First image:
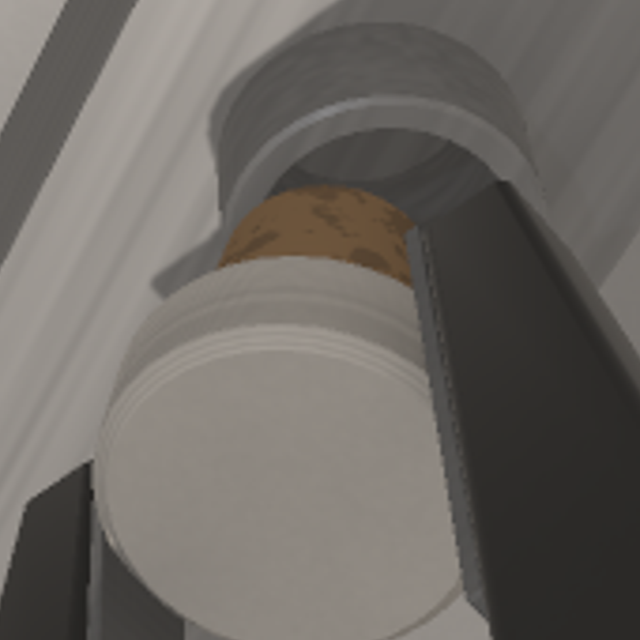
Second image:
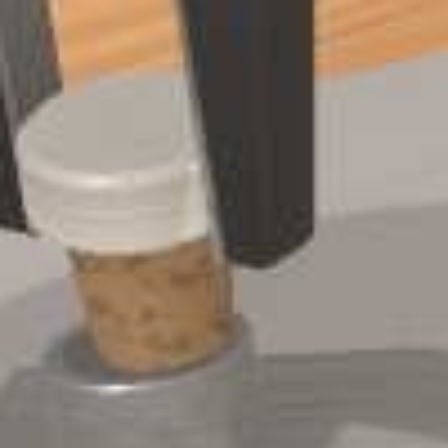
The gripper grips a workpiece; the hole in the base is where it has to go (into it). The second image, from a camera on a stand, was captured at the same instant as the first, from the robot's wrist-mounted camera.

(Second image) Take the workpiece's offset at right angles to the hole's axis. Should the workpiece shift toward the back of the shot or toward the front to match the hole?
Toward the back
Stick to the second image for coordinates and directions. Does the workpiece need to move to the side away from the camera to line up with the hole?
Yes
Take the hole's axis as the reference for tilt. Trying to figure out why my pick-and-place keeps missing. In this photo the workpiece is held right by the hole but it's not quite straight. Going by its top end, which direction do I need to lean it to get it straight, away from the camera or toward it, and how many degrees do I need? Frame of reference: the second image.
Away from the camera, 9°
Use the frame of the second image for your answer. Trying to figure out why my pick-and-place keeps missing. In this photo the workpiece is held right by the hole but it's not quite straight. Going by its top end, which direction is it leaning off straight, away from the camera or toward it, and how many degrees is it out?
Toward the camera, 9°
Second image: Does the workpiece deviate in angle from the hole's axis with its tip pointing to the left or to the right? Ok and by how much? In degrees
0 degrees
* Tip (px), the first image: [329, 281]
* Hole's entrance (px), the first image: [385, 244]
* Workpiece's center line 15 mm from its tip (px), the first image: [306, 415]
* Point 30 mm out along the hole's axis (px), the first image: [430, 541]
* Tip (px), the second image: [164, 331]
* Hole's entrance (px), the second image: [146, 341]
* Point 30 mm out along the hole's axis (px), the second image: [99, 58]
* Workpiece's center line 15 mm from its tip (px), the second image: [143, 199]
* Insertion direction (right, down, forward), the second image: [0.08, 0.94, 0.33]
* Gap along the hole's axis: 2.2 mm
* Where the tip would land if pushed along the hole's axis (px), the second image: [167, 351]
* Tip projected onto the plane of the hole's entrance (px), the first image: [327, 263]
